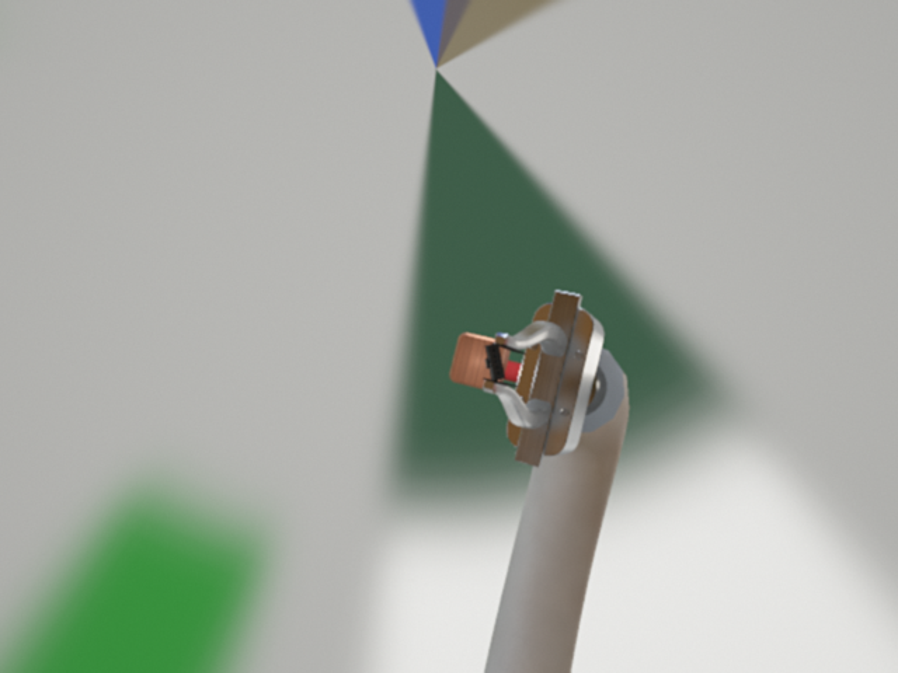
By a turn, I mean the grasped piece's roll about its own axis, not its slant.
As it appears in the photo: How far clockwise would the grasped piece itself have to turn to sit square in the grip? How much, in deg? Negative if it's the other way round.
25
